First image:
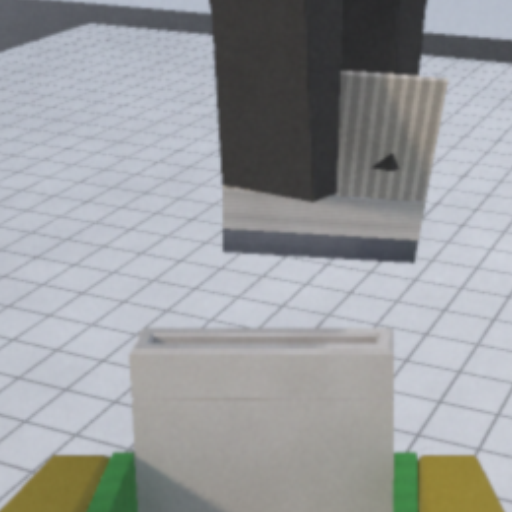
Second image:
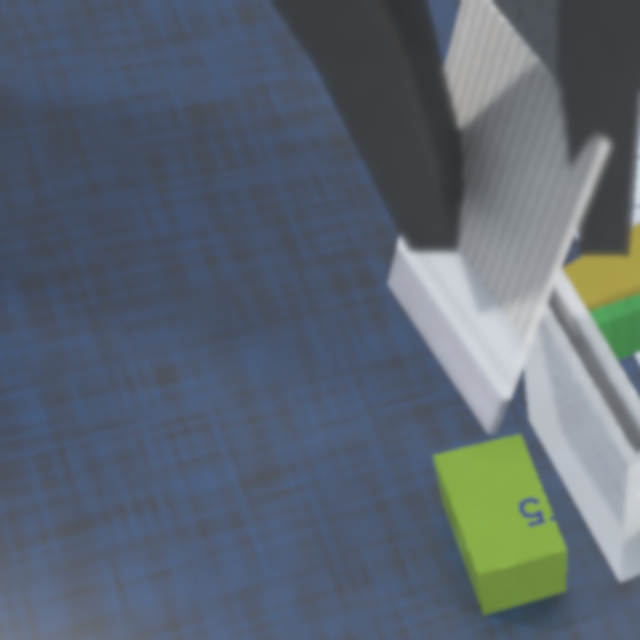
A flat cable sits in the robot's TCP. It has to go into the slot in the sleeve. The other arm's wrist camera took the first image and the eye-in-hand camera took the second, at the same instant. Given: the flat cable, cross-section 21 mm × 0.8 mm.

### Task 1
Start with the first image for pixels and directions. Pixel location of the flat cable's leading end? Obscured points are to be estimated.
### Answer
(319, 255)
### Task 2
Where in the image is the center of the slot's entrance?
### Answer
(264, 337)
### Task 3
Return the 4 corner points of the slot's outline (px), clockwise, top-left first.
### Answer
(154, 333), (376, 333), (376, 342), (150, 342)
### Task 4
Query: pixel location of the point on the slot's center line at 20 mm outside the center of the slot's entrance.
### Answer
(258, 141)
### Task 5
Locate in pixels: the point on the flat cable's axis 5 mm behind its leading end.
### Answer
(322, 225)
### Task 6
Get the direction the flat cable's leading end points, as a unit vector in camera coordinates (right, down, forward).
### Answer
[-0.11, 0.75, 0.65]
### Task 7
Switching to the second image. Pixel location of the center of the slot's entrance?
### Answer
(592, 363)
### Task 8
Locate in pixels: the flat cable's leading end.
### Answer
(440, 356)
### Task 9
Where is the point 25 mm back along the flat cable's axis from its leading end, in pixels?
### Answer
(527, 85)
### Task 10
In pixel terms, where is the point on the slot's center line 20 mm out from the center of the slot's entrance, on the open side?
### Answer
(593, 196)
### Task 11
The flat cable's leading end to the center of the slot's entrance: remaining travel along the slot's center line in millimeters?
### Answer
3 mm
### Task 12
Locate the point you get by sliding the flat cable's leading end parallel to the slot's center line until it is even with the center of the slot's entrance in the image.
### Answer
(444, 375)
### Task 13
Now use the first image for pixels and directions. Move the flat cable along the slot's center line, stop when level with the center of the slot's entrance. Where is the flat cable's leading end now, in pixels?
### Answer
(319, 278)
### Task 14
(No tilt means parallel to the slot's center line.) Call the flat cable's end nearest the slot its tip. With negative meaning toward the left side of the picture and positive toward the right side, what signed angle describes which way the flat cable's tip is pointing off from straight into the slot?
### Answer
-3°
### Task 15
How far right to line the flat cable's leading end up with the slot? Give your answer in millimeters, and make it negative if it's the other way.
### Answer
-6
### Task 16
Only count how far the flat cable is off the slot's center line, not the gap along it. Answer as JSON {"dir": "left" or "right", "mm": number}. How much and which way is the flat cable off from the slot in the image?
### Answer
{"dir": "right", "mm": 6}
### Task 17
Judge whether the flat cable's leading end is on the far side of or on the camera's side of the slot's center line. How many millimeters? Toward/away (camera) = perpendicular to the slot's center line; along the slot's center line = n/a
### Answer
far side, 13 mm
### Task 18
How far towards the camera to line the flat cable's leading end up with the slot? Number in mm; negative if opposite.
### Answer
13
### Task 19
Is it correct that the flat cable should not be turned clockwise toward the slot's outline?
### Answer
No
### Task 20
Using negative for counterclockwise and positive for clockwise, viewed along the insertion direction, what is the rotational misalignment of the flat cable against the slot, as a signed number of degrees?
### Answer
-2°
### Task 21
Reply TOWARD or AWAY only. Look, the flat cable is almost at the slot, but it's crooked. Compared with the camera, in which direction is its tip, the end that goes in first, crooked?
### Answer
AWAY
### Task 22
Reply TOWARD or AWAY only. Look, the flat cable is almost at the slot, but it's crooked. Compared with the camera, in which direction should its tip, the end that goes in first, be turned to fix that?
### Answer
TOWARD
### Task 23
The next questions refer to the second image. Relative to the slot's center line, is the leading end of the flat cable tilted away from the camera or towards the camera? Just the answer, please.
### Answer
towards
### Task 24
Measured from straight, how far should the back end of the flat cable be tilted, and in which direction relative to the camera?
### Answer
17°, toward the camera
